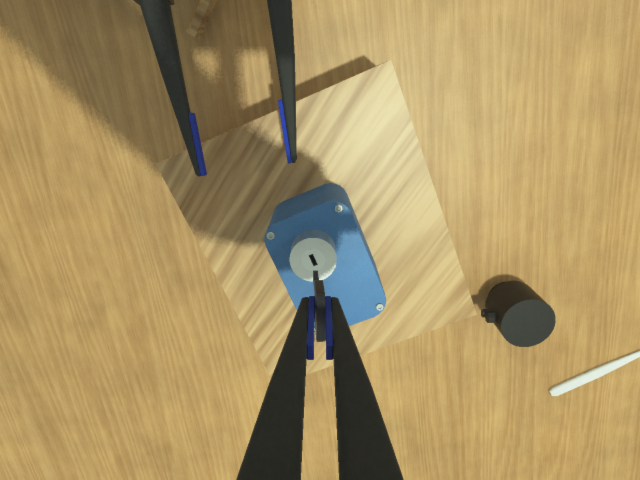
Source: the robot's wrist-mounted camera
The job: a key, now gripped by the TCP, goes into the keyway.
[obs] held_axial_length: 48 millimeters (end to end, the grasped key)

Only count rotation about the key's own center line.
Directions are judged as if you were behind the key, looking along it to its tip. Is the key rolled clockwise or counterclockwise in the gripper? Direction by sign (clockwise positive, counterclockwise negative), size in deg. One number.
0
